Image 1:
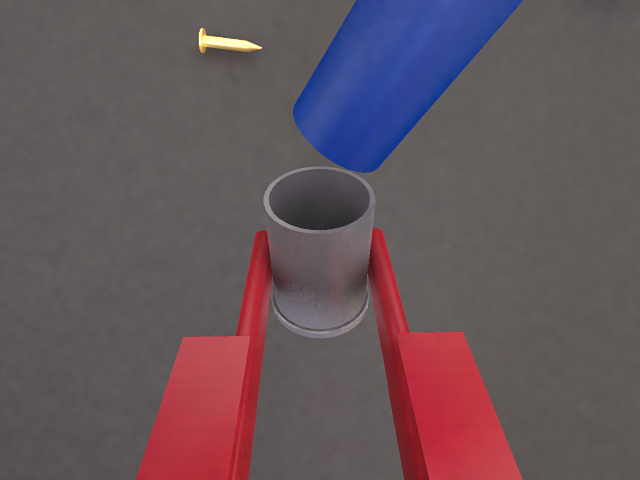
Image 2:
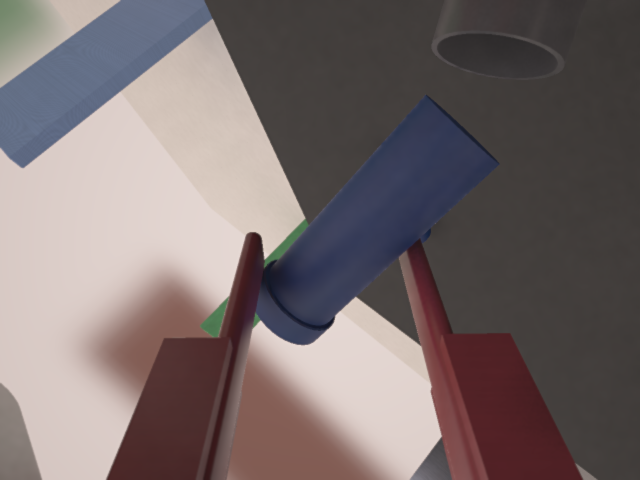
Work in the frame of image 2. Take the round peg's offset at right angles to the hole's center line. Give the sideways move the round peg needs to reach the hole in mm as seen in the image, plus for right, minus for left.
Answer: +2.3 mm

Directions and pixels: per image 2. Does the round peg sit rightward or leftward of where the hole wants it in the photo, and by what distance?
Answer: Leftward, 2.3 mm

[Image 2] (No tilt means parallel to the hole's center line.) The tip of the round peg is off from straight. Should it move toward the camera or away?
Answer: away

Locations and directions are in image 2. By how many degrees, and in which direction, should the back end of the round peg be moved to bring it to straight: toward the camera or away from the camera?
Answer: 12°, toward the camera

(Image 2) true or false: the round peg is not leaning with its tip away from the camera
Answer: true

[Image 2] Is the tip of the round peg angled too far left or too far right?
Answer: Too far right

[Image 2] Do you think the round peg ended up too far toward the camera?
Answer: No

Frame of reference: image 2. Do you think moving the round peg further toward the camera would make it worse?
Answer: No
